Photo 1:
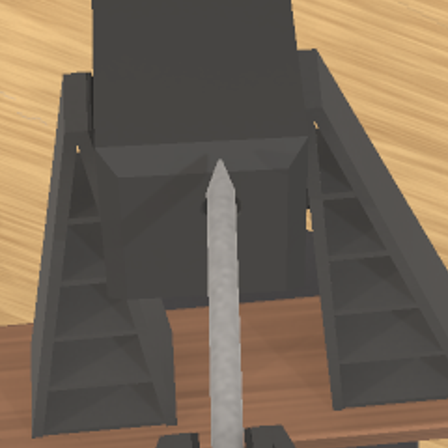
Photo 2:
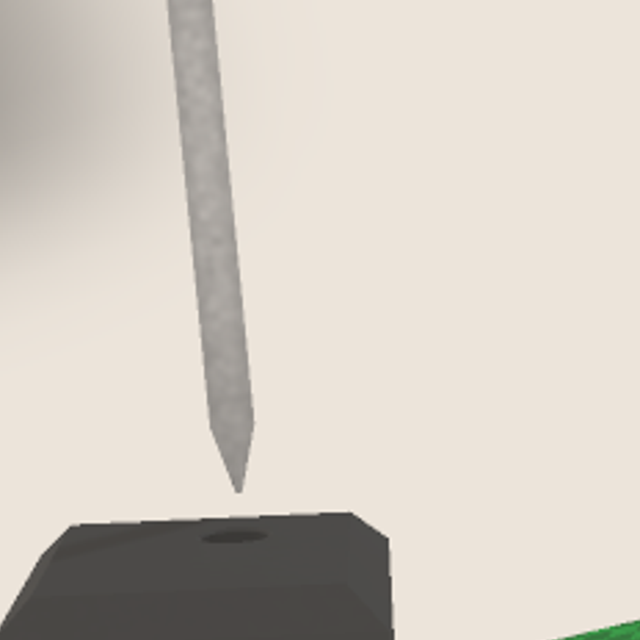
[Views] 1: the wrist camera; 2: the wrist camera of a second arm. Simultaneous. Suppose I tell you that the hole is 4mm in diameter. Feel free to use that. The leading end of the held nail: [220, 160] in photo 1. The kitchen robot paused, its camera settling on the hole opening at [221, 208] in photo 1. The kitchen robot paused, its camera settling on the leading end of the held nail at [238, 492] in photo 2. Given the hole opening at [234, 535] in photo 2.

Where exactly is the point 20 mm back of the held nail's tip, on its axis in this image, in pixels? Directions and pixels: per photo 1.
[224, 323]

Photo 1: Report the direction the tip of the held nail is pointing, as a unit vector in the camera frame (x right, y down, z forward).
[-0.02, -0.71, 0.70]

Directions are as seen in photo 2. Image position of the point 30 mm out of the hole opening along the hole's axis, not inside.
[203, 16]

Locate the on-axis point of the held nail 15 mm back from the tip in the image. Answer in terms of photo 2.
[214, 248]

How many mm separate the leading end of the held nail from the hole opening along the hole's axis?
1 mm

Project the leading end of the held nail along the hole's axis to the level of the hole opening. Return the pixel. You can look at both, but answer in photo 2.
[239, 508]

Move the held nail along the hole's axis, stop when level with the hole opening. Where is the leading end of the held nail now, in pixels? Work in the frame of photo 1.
[219, 153]

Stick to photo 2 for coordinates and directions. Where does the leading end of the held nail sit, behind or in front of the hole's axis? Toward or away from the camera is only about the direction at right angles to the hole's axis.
Behind

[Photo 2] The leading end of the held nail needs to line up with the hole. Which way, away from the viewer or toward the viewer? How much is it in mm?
Toward, 8 mm

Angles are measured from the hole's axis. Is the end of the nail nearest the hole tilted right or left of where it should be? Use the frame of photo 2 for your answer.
right

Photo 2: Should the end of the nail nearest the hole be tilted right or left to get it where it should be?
left

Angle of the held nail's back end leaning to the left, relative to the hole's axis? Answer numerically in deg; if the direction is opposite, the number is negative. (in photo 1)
2

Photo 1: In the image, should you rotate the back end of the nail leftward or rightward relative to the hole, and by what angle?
Rightward, 2°
